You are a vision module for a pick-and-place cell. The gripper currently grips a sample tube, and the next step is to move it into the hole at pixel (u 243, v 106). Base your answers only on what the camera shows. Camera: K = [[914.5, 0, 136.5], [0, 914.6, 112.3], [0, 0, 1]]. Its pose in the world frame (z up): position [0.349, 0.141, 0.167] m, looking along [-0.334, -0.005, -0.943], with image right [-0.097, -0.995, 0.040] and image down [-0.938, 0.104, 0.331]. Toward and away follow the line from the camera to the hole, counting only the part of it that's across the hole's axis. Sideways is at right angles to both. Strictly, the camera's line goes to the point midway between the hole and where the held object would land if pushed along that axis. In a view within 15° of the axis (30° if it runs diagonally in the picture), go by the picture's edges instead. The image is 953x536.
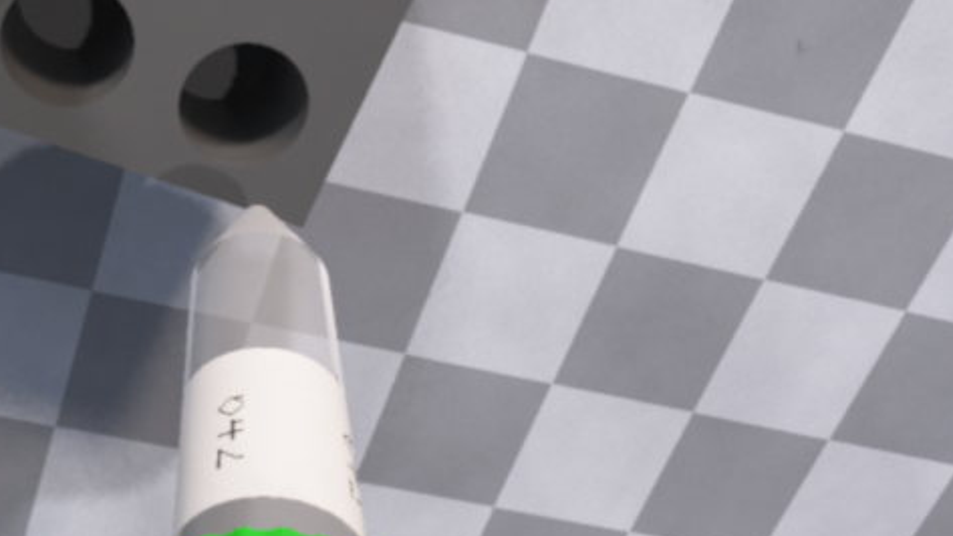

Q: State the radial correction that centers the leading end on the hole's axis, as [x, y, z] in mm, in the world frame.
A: [12.3, -0.6, 0.0]

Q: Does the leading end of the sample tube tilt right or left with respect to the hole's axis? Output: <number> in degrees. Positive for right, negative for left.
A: 10

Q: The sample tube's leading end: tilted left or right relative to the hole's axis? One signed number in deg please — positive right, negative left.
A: 10

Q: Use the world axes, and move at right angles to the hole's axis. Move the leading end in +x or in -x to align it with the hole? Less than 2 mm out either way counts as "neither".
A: +x

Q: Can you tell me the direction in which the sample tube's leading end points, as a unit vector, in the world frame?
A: [0.13, -0.15, -0.98]

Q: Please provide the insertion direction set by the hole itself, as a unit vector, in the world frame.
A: [0.00, 0.00, -1.00]

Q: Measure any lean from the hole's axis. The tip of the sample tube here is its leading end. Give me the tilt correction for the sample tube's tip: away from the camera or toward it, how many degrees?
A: Away from the camera, 5°

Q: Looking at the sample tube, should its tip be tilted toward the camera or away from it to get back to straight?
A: away

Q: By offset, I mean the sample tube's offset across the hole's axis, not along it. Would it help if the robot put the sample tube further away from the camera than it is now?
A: No

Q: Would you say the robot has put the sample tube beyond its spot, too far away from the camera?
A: Yes

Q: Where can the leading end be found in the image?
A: [257, 218]

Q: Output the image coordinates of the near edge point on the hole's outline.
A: [220, 47]

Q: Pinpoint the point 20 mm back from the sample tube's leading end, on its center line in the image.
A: [260, 314]

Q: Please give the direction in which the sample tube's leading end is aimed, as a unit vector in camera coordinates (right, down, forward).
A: [0.10, -0.46, 0.88]

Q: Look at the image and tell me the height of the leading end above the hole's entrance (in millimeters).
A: 11.4 mm

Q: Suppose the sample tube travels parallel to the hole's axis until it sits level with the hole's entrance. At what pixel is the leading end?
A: [244, 184]
